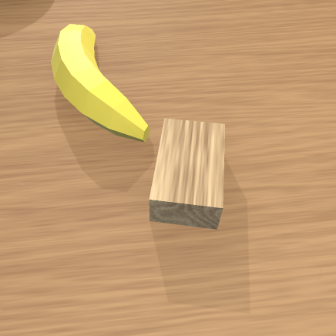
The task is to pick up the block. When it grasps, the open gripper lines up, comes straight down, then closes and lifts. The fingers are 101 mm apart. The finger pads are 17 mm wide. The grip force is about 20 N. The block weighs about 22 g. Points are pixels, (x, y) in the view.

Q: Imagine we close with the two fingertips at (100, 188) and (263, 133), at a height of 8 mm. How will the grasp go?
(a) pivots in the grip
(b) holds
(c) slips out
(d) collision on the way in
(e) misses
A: b
